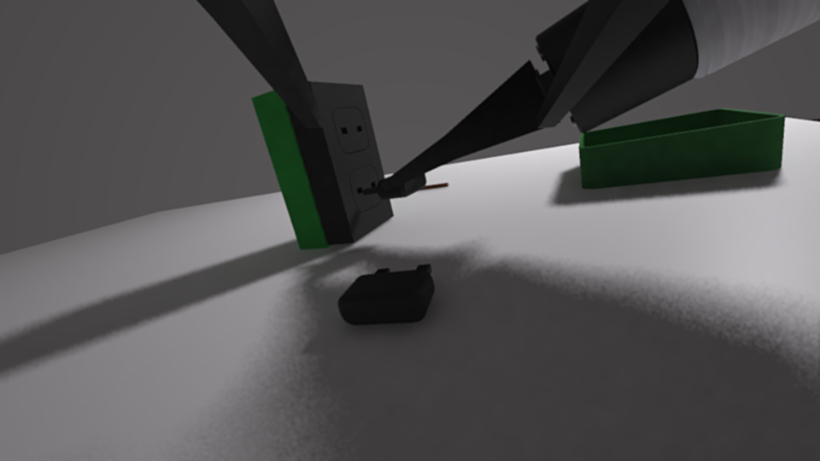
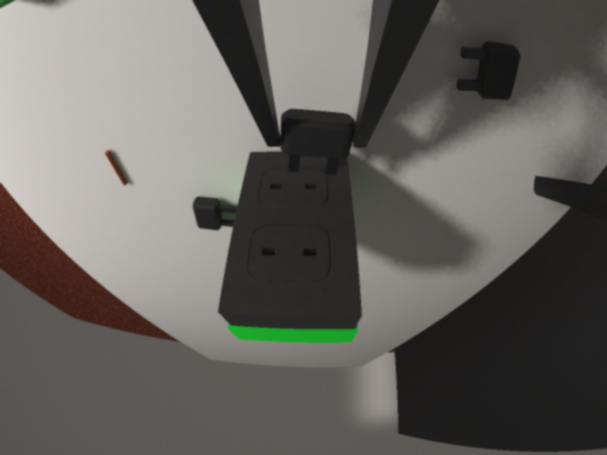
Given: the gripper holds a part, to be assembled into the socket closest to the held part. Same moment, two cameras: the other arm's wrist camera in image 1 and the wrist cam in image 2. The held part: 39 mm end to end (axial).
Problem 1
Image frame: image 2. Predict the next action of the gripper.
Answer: Swing the part's back end 5 degrees left, pivoting on its leading end. Shift the part 11.8 mm left and 1.2 mm farther from the camera. Then push it straight in.
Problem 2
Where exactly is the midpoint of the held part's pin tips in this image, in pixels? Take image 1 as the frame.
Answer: [372, 188]
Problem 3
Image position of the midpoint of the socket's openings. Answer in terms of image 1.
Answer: [366, 187]
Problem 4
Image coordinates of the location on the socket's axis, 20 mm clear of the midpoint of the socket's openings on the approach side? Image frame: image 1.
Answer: [387, 184]
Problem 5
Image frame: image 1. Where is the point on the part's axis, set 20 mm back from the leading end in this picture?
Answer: [393, 185]
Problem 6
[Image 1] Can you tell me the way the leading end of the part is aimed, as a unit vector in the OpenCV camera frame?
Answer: [-0.85, 0.05, 0.52]
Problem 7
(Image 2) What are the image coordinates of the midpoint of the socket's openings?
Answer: [293, 185]
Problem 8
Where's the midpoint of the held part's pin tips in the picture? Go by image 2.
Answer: [312, 171]
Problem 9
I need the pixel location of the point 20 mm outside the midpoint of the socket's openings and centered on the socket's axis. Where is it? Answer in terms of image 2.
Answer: [291, 162]
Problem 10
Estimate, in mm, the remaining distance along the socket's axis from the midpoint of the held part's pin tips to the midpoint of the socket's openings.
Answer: 13.0 mm
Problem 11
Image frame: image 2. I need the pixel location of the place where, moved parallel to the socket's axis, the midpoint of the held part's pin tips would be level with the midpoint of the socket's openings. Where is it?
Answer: [312, 186]
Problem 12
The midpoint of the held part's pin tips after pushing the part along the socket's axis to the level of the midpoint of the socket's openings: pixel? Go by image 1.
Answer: [359, 190]
